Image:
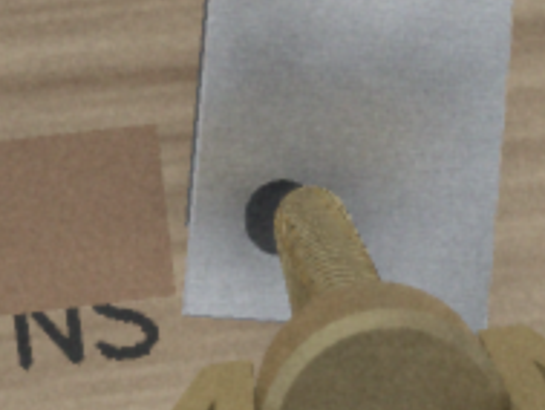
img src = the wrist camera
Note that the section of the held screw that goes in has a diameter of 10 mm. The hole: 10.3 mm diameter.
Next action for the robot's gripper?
Move the held screw 3.6 mm left. Then push it straight in.
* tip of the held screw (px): [310, 221]
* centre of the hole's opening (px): [282, 217]
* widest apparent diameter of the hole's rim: 77 px
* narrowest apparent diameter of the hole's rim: 76 px
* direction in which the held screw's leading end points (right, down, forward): [-0.08, -0.01, 1.00]
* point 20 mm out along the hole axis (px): [288, 257]
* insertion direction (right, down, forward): [-0.06, 0.00, 1.00]

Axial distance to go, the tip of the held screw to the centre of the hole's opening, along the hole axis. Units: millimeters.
Can't tell exactly when looking along the axis: roughly 0 to 14 mm. A look from the side would help.
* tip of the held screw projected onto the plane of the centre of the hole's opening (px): [309, 217]
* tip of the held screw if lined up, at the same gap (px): [283, 222]
